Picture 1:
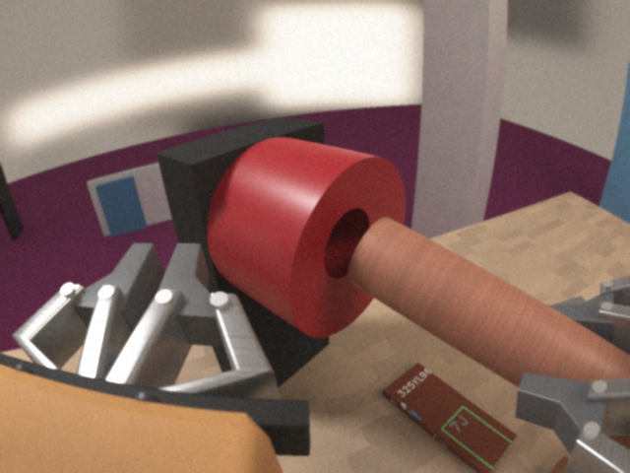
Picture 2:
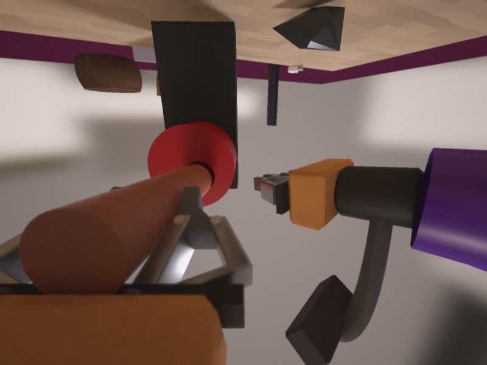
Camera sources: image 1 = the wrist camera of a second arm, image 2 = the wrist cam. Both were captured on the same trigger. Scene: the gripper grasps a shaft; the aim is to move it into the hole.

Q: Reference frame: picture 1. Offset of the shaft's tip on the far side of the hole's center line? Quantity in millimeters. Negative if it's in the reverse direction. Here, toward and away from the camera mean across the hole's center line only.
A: 0.4
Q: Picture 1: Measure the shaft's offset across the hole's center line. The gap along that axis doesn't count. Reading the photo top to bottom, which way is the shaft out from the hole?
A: Toward the top
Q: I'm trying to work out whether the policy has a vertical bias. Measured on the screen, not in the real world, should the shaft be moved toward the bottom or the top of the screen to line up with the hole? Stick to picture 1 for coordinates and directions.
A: Bottom
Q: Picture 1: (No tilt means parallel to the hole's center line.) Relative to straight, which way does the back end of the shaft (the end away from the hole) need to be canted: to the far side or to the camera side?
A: Camera side
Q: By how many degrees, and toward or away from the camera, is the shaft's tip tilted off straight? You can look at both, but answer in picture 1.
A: 6 degrees, toward the camera.
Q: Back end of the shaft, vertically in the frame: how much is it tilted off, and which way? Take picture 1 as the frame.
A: 7°, down
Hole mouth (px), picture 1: (348,244)
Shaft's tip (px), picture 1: (371,251)
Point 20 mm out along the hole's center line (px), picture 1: (391,262)
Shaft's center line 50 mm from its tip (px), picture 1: (485,317)
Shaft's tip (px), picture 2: (195,180)
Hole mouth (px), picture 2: (199,176)
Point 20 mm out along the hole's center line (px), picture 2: (194,183)
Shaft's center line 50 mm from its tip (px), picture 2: (176,193)
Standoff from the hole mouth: 10.4 mm
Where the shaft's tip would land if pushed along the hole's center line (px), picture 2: (198,176)
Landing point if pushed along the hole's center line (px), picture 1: (349,242)
